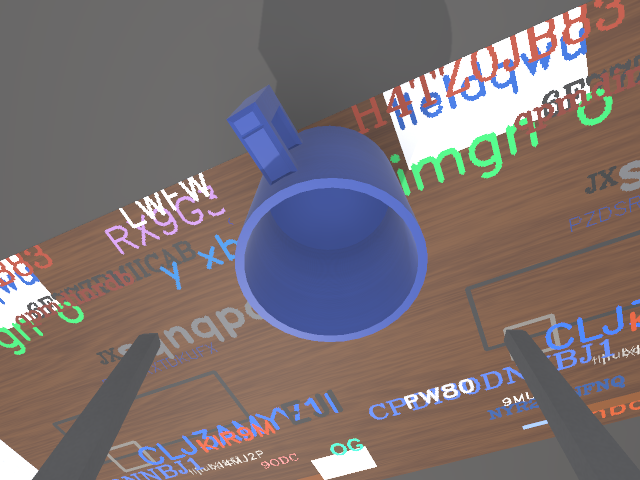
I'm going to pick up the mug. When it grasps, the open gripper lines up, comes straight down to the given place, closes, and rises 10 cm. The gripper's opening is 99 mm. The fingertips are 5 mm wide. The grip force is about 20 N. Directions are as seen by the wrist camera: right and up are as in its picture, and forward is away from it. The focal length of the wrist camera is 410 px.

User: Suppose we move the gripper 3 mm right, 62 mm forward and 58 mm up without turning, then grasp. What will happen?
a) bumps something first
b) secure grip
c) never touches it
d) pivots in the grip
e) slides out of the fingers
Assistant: b

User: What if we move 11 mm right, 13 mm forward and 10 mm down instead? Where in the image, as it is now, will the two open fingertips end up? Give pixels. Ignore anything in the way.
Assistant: (209, 361) and (520, 358)

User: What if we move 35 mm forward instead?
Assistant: (195, 315) and (462, 313)

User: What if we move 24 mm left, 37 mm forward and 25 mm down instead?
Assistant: (133, 379) and (395, 377)

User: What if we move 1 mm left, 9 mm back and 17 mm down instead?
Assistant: (142, 410) and (517, 407)
